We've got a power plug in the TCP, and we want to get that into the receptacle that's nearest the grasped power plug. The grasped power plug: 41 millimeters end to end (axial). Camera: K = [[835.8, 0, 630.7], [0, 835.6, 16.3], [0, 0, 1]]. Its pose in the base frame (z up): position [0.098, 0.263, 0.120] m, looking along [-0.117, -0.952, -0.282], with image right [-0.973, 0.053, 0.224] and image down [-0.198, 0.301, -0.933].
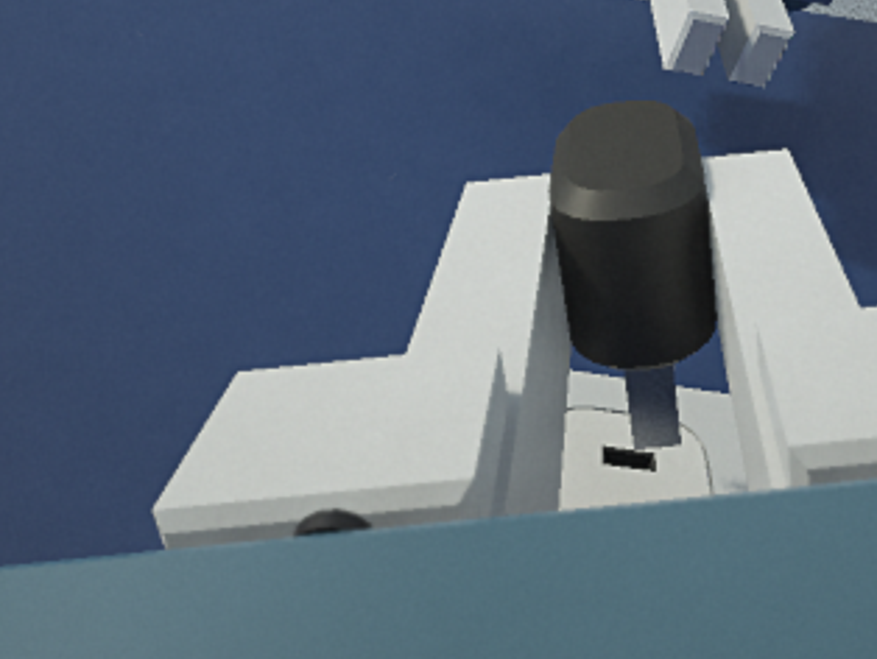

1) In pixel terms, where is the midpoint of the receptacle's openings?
[631, 494]
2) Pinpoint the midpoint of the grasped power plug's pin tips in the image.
[655, 409]
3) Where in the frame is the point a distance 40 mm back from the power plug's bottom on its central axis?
[624, 148]
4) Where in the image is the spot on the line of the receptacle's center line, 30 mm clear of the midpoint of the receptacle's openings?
[681, 320]
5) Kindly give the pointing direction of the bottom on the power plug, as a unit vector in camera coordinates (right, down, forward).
[0.10, 0.95, 0.29]
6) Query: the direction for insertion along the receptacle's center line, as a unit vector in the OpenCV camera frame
[-0.22, 0.93, 0.28]
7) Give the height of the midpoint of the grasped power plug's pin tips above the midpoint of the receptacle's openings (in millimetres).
15.0 mm
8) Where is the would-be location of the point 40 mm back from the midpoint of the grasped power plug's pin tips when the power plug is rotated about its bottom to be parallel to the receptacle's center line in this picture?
[729, 154]
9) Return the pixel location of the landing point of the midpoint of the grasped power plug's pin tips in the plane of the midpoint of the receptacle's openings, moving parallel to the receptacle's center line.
[631, 493]
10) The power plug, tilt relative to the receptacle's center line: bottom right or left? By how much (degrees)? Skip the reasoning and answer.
right, 18 degrees
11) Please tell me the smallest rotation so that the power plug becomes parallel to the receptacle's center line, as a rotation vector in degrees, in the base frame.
[-1, -19, 0]
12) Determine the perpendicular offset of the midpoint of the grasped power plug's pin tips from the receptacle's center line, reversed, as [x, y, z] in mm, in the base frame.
[0.0, 0.1, 0.0]
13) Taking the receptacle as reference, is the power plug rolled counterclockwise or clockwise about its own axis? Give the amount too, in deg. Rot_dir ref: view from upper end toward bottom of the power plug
clockwise, 2 degrees
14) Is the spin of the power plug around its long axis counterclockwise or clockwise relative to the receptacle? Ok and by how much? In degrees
clockwise, 2 degrees
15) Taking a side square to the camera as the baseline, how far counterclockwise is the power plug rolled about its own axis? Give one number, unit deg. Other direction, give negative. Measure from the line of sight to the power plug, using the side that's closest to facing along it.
-2
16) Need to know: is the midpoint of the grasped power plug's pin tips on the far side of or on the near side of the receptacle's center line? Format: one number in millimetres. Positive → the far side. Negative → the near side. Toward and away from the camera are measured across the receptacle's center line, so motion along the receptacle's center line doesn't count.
0.1
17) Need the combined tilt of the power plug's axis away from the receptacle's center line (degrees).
19 degrees
